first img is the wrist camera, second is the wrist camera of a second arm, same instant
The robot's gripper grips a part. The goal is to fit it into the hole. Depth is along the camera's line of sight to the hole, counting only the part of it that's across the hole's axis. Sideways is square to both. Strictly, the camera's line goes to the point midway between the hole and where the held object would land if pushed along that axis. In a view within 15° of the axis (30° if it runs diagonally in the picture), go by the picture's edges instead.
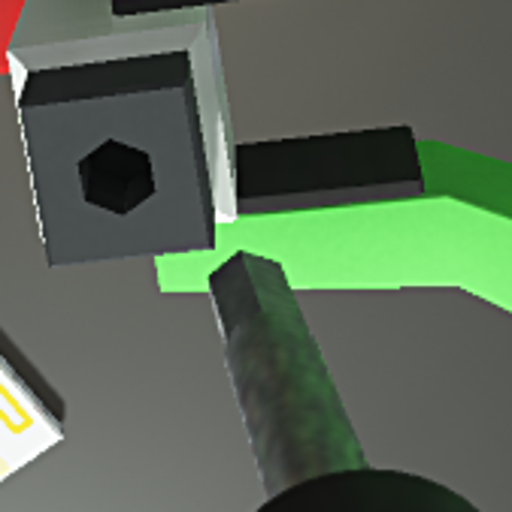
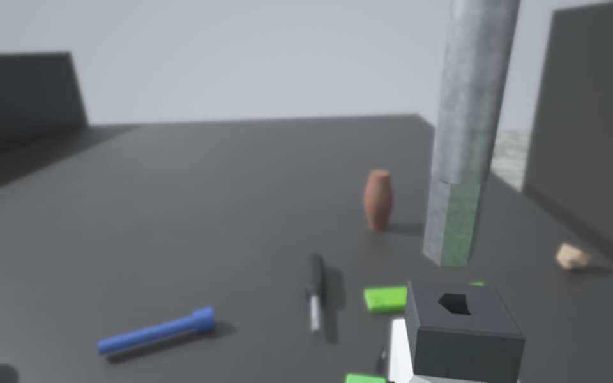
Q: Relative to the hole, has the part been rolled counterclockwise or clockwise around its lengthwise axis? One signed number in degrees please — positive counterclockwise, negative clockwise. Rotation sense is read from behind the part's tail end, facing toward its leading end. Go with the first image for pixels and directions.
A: 2
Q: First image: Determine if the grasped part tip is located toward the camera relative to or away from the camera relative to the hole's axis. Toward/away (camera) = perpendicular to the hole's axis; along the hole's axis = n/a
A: away
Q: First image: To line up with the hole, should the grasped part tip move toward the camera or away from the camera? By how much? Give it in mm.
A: toward, 2.7 mm
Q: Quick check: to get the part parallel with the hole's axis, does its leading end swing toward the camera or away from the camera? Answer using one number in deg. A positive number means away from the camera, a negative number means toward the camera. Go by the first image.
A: -1
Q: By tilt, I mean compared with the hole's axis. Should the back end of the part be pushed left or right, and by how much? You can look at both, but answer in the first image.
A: Left, 7°
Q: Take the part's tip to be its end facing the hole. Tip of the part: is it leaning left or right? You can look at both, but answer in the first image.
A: Left.
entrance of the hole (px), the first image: (116, 177)
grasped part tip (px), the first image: (246, 286)
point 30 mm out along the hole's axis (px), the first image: (89, 369)
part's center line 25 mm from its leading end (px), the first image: (318, 483)
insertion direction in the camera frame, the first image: [0.15, -0.22, 0.96]
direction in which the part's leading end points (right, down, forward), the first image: [0.03, -0.21, 0.98]
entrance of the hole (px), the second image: (459, 303)
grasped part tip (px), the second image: (447, 256)
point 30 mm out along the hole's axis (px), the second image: (488, 83)
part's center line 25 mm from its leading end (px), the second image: (482, 11)
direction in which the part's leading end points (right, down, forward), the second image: [0.04, 0.91, 0.41]
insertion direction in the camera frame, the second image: [0.01, 0.95, 0.30]
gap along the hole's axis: 11.4 mm
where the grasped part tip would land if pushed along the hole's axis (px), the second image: (437, 340)
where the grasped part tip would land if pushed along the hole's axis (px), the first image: (243, 220)
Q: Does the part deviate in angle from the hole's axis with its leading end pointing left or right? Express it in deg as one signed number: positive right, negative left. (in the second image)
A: -1
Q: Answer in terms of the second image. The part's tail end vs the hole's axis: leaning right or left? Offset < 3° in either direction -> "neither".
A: neither
